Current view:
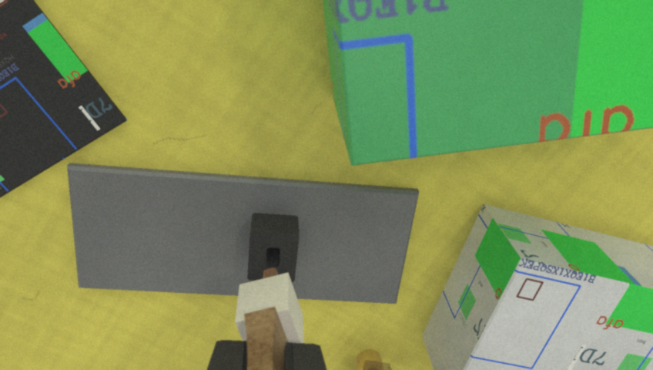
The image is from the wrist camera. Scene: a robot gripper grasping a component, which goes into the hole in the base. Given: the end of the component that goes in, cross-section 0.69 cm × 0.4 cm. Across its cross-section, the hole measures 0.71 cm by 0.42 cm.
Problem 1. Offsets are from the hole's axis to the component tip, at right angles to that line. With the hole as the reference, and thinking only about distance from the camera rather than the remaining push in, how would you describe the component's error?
Further from the camera than the target
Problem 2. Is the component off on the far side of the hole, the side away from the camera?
Yes
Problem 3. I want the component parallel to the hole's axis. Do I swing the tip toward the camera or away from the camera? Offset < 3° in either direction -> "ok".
ok
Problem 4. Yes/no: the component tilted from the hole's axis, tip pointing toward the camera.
yes
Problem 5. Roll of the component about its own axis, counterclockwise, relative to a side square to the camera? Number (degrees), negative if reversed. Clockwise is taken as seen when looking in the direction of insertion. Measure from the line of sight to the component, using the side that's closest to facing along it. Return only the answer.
+18.0
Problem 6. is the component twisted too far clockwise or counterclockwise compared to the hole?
counterclockwise
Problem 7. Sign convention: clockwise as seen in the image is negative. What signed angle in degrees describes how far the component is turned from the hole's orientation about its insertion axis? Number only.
20.6
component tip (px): (272, 277)
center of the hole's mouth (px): (272, 257)
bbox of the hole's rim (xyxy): [265, 247, 280, 267]
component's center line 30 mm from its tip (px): (270, 349)
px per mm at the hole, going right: 3.3
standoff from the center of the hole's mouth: 6.3 mm
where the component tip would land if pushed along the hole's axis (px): (272, 265)
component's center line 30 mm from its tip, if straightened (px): (270, 347)
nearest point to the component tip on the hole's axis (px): (272, 269)
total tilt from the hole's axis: 1.6°
